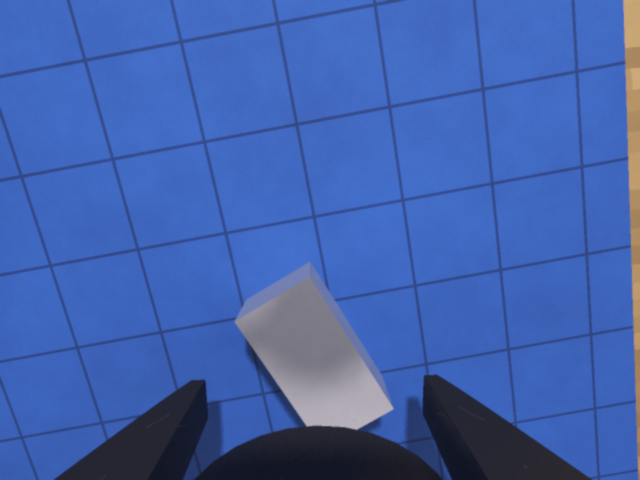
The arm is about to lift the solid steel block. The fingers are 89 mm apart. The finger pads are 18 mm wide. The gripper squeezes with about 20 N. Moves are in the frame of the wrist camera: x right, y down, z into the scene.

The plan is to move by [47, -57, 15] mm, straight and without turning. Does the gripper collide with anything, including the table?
Yes
